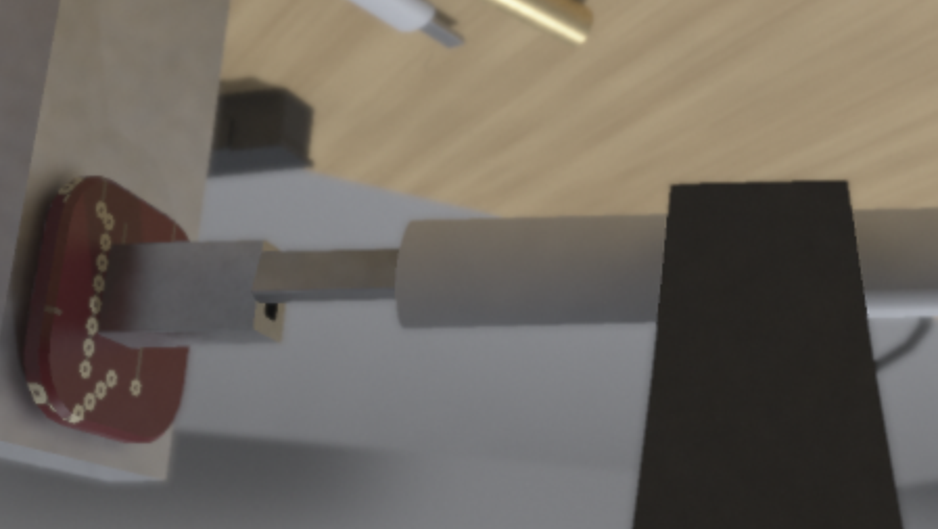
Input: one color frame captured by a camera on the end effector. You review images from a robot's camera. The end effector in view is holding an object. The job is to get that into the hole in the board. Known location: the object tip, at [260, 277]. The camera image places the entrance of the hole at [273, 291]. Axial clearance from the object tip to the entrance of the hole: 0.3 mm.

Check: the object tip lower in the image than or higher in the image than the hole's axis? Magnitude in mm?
1.5 mm higher
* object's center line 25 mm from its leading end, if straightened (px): [517, 268]

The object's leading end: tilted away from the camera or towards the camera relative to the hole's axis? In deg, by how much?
3° towards

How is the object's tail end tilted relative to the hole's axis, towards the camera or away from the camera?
away

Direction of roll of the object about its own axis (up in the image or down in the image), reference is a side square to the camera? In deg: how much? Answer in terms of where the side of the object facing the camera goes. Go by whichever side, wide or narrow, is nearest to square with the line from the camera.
35° up
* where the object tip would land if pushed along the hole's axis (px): [257, 277]
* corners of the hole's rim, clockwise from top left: [270, 260], [282, 268], [276, 322], [263, 315]
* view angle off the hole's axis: 65°

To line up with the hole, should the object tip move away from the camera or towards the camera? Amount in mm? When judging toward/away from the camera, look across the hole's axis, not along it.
3.1 mm away

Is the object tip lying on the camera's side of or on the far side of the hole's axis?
camera's side

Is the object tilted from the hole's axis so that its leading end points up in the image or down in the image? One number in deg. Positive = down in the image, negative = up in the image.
0
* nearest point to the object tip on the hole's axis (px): [275, 291]

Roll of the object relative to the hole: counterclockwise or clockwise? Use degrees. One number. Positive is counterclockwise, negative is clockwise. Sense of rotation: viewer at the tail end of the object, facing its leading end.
-18

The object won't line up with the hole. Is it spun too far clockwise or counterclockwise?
It's spun 18° too far clockwise.
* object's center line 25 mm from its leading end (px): [520, 270]
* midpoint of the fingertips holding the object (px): [760, 243]
